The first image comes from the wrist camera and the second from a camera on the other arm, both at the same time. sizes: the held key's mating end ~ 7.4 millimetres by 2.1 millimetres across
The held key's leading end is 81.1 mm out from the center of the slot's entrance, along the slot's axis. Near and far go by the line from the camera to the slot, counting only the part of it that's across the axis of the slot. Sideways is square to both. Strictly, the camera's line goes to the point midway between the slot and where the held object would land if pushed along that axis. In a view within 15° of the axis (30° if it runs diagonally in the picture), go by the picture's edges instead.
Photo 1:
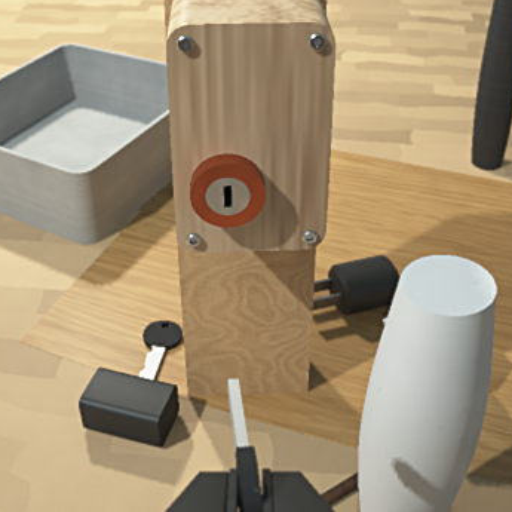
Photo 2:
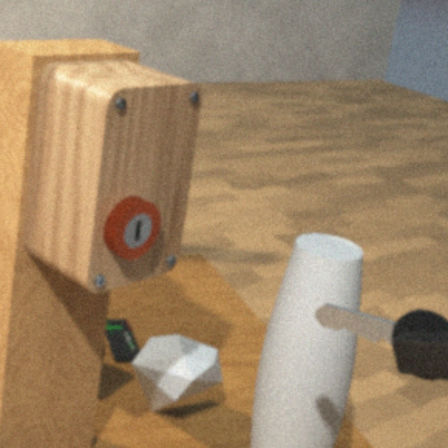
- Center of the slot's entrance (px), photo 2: (138, 230)
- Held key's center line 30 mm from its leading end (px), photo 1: (246, 479)
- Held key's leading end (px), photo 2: (316, 313)

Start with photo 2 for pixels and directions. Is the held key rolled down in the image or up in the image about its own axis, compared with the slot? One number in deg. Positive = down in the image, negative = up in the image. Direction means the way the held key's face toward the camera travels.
0
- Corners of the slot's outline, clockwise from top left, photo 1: (223, 185), (231, 185), (232, 207), (223, 207)
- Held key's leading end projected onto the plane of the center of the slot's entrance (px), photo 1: (225, 185)
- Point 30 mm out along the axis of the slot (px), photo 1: (230, 256)
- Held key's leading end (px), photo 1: (232, 384)
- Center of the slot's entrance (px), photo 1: (227, 196)

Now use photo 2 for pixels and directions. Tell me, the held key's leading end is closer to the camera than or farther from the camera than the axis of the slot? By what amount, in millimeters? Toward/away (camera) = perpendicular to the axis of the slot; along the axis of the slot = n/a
Closer, 2 mm
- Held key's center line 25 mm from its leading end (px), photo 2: (391, 334)
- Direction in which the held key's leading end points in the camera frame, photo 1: [-0.10, -0.30, 0.95]

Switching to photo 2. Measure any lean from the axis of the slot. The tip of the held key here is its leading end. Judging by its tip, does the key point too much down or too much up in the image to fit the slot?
down
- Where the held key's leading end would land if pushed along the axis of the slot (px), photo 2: (138, 221)
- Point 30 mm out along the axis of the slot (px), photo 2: (196, 261)

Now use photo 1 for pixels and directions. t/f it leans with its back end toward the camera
true

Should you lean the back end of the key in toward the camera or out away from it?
away
